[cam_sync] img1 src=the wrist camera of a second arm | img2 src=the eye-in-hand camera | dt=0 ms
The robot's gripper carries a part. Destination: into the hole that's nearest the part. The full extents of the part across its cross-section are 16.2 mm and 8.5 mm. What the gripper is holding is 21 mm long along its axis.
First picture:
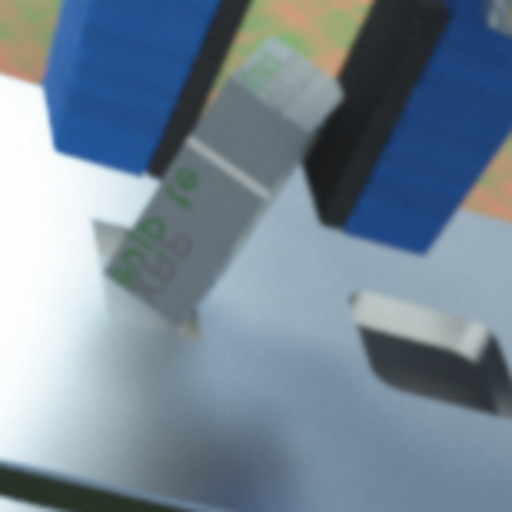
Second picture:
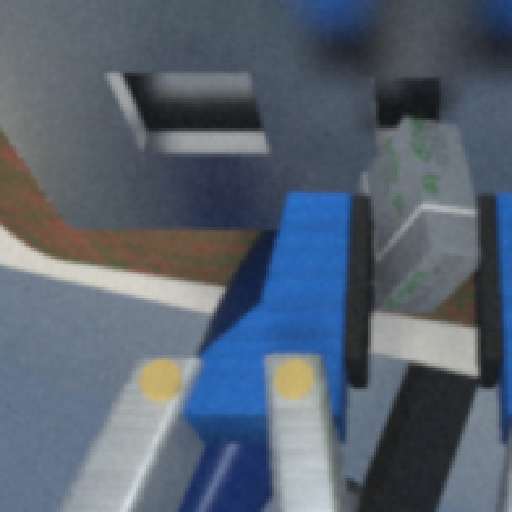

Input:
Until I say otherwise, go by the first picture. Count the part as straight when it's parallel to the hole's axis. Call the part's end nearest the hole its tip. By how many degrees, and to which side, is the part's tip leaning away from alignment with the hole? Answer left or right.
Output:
8 degrees, left
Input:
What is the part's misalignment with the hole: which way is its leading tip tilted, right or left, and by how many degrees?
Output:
Left, 8 degrees
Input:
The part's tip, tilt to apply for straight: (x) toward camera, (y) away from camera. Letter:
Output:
y
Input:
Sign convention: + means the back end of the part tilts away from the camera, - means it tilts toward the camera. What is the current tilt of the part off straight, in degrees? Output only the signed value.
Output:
+5
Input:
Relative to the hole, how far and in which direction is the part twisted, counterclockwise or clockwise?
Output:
It's twisted 27° clockwise.
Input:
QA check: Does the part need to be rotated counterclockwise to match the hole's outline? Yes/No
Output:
Yes
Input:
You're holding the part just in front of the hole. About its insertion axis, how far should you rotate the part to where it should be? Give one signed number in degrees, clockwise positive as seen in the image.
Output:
-27°
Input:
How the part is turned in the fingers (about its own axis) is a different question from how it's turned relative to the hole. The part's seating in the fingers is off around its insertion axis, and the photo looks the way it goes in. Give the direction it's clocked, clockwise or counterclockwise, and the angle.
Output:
clockwise, 27°
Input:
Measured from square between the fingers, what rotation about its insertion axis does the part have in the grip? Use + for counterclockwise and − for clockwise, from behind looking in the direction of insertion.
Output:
-27°
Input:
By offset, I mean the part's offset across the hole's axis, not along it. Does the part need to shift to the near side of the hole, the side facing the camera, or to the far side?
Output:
far
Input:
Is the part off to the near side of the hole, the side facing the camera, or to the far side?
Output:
near
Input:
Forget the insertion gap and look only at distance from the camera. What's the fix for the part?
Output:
Move it away from the camera.
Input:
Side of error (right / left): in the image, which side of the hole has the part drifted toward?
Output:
Right
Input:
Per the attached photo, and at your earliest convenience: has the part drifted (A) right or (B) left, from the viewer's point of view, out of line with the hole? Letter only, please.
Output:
A
